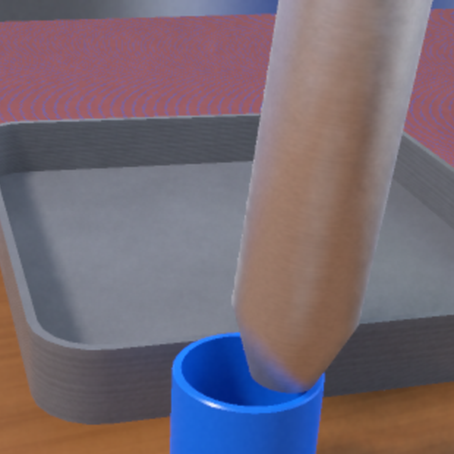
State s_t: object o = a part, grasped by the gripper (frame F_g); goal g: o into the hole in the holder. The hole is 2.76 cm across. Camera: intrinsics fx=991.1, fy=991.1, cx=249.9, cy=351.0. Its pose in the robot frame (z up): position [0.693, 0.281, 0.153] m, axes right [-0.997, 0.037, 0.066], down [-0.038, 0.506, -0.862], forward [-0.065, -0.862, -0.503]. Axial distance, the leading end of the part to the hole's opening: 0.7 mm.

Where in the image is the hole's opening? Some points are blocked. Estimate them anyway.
(248, 369)
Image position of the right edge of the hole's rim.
(316, 374)
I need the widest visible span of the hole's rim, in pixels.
135
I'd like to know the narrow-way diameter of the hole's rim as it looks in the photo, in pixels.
70
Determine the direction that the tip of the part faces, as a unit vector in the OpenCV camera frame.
[-0.15, 0.87, 0.47]
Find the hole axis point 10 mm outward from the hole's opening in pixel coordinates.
(252, 326)
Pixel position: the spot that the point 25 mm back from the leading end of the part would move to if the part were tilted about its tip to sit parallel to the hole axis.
(293, 262)
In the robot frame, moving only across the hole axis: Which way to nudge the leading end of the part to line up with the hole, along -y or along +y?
-y
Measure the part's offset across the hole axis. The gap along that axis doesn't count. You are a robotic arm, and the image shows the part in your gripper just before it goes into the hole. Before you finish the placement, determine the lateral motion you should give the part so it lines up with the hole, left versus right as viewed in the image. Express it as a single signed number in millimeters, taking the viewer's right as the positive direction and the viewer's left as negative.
-7.0 mm
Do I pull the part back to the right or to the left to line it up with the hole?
left
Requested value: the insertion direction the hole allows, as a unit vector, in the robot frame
[0.00, 0.00, -1.00]
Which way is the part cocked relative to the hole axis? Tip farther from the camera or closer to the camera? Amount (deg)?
2.0° closer
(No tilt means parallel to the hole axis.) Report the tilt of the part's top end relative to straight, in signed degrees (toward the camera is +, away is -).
-2.0°
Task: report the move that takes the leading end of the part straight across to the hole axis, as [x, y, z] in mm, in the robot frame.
[6.7, -3.2, 0.0]
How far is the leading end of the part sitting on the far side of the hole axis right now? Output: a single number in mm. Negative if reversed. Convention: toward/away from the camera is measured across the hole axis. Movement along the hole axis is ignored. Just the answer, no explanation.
-2.6
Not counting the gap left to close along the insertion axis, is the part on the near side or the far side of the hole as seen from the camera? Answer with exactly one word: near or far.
near
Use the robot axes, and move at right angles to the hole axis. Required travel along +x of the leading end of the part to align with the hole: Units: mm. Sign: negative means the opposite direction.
6.7
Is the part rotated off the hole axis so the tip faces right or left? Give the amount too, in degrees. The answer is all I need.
4.7° left
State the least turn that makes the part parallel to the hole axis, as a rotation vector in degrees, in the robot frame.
[-2, 5, 0]
